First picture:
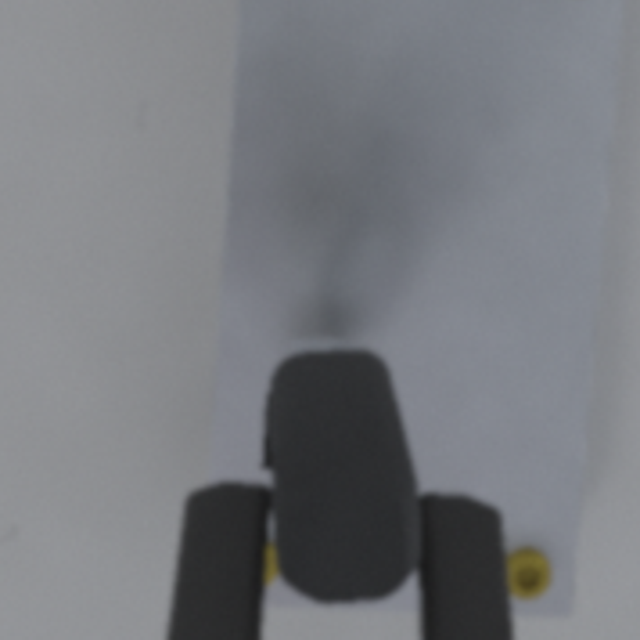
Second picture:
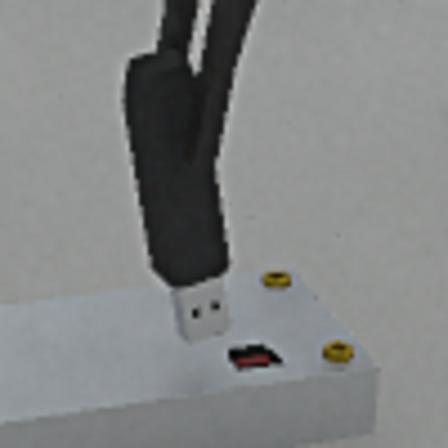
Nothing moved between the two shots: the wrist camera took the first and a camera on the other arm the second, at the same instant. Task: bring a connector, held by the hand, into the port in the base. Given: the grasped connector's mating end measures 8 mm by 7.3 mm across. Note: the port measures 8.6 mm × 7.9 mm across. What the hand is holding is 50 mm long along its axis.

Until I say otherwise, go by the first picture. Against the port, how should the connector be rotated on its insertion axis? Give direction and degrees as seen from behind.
Clockwise 6.1°
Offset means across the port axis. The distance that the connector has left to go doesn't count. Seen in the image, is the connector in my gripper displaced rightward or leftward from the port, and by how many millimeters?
Rightward, 2.9 mm
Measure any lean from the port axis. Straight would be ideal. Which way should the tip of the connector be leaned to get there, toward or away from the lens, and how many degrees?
Toward the lens, 10.1°
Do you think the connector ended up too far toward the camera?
Yes
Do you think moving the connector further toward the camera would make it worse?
Yes
